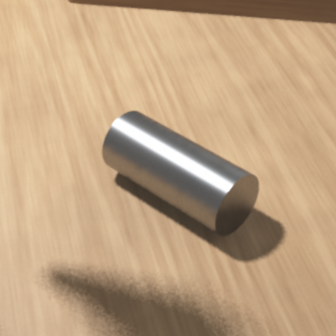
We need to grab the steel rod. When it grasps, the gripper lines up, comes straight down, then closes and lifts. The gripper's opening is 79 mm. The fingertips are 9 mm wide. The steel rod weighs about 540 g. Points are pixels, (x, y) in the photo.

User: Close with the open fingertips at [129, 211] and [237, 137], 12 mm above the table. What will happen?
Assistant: It's held firmly, and lifts cleanly.
